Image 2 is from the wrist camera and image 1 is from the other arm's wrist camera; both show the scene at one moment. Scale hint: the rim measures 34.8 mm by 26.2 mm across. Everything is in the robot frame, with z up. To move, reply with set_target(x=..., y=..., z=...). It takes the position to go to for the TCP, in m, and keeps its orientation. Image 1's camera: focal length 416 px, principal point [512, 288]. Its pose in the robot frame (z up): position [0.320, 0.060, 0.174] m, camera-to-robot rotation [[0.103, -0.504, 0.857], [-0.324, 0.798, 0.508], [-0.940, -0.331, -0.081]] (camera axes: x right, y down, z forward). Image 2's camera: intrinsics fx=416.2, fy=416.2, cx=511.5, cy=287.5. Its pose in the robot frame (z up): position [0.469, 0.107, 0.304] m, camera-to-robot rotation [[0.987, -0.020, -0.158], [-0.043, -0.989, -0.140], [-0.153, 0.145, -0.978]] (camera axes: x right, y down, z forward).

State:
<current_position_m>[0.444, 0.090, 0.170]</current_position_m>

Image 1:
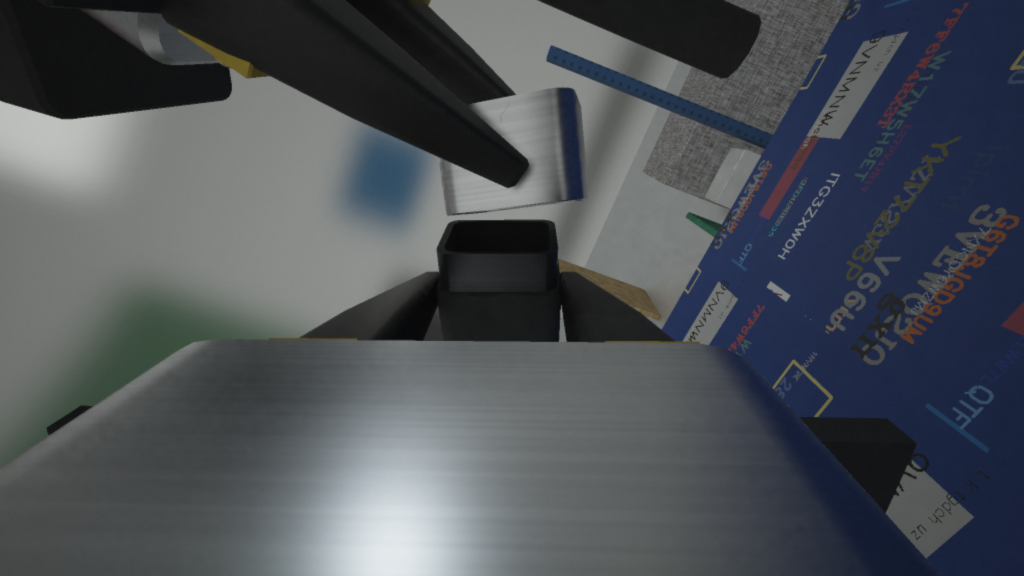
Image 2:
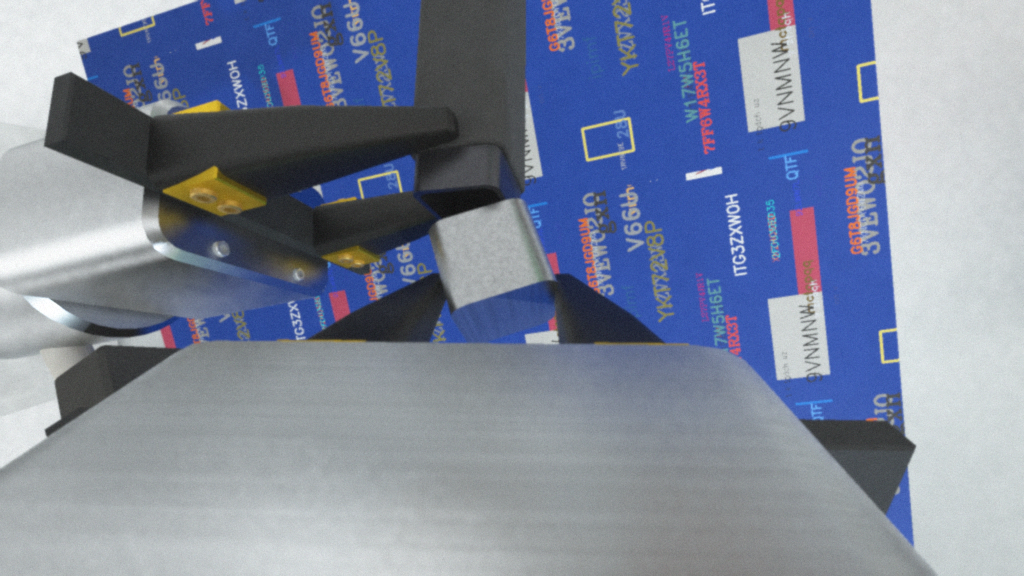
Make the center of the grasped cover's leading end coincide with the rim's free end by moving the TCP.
set_target(x=0.441, y=0.100, z=0.173)
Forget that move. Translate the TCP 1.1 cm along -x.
set_target(x=0.433, y=0.090, z=0.170)
